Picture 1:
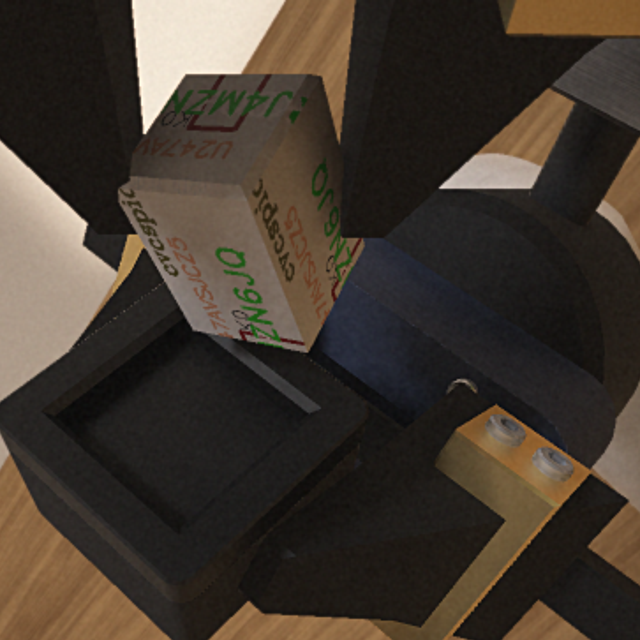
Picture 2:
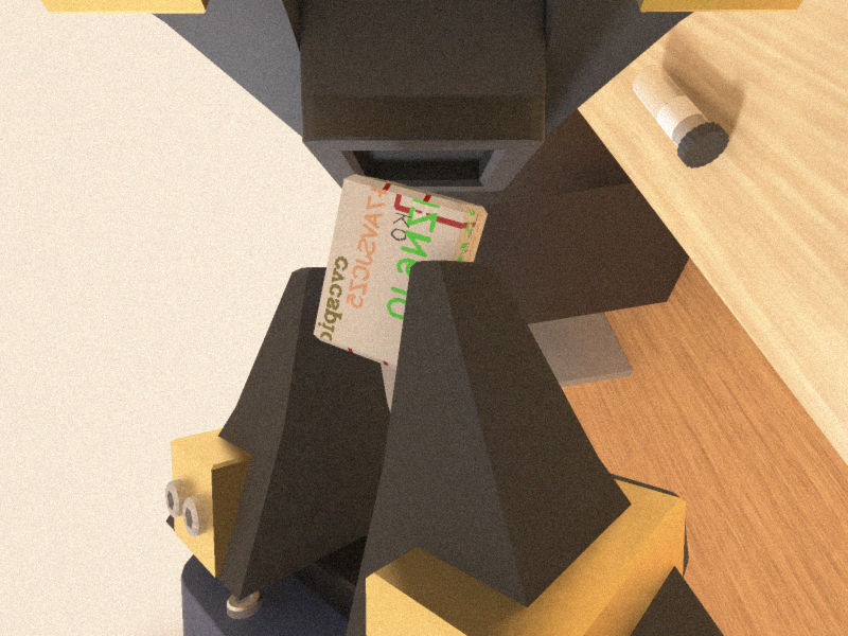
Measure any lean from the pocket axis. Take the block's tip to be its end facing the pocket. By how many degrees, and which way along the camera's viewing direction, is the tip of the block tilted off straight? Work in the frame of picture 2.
13° toward the camera

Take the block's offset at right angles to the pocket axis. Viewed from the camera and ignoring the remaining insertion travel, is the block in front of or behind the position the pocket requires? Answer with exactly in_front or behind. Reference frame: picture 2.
in_front

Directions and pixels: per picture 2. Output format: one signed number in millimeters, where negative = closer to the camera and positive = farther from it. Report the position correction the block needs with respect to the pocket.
16.9

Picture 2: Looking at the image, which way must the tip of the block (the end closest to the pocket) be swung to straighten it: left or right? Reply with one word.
left

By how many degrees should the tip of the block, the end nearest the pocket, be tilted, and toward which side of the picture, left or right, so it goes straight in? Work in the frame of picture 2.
15° to the left

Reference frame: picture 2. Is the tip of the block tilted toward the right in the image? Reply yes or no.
yes
